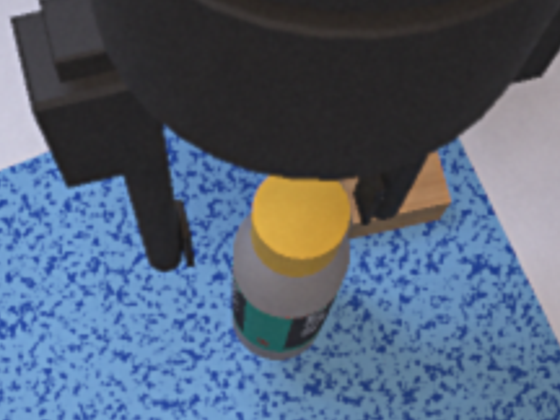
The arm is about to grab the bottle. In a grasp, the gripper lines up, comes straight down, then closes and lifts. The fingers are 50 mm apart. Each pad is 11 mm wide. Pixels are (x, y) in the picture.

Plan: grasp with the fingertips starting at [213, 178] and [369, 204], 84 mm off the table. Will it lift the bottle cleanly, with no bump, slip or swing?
No.
